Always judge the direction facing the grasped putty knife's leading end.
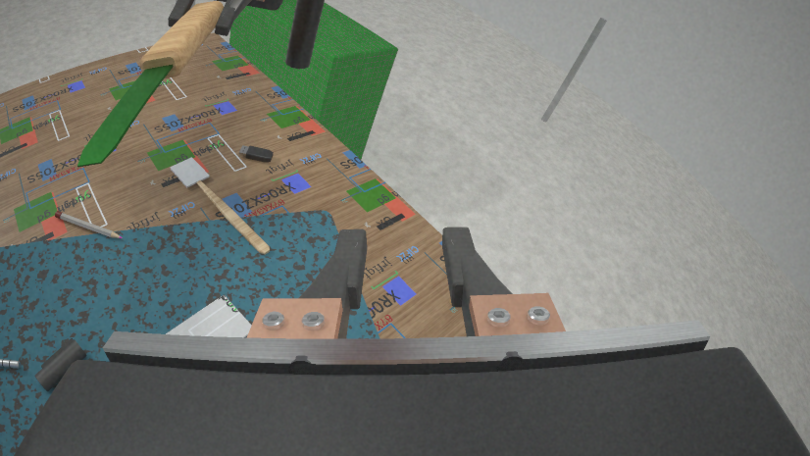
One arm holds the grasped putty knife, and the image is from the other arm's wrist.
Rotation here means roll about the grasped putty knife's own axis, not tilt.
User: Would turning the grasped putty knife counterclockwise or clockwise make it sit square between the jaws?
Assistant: Clockwise
